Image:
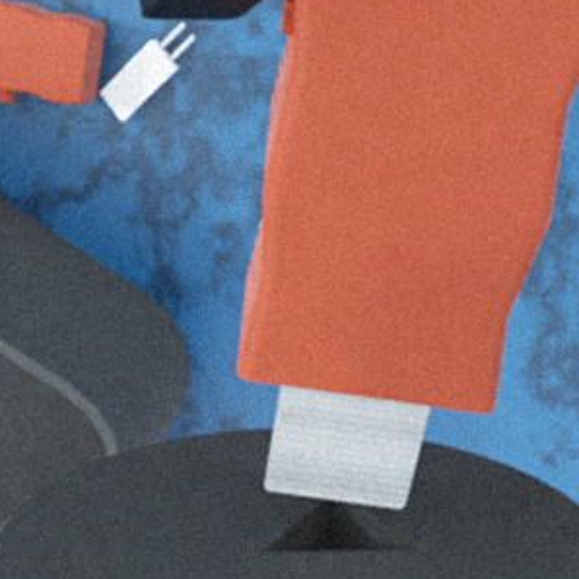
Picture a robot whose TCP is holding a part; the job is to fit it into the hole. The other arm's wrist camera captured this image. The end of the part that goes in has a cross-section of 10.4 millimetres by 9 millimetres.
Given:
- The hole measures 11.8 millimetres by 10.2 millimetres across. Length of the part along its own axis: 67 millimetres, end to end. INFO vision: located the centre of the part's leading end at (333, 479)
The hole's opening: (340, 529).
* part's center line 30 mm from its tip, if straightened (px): (352, 34)
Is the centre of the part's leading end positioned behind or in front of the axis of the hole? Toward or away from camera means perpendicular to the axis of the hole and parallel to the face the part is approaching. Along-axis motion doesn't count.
behind
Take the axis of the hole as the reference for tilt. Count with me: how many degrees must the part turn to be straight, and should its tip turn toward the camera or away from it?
6.9 degrees, toward the camera.
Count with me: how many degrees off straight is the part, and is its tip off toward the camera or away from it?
6.9 degrees, away from the camera.
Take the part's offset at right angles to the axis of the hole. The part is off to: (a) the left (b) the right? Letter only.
a
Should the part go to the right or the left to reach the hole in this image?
The right
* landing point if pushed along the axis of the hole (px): (331, 519)
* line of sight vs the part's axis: 59.4°
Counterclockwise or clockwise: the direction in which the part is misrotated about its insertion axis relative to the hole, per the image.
clockwise
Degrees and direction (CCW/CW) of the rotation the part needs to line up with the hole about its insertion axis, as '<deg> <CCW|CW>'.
3.8 CCW
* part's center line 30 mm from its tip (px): (423, 51)
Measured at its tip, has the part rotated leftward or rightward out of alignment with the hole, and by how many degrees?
Leftward, 8.2°
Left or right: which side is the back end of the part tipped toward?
Right
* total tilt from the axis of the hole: 10.7°
